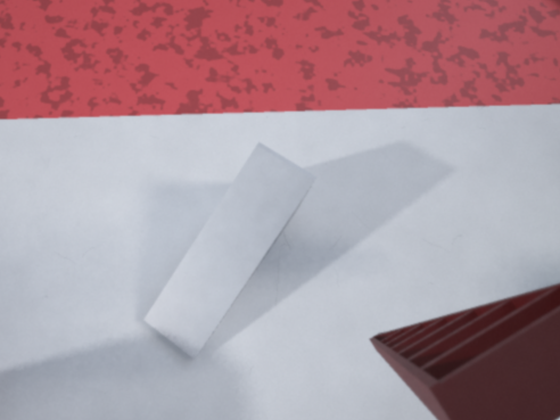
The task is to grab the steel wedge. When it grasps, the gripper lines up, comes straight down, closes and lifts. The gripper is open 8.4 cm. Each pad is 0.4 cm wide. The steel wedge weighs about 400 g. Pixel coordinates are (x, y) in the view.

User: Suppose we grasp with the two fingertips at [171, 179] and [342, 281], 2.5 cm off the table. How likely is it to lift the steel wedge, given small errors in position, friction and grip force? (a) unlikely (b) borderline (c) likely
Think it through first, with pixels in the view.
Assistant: Way in: clear.
The fingers overlap it by 0.5 cm from their tips.
Width at the pads: 2.8 cm
Once gripped, the pads press on it head-on.
Weight: about 400 g
Center of mass: [241, 235], 0.2 cm horizontally from the middle of where it's gripped
The pads can hold that.
Answer: c
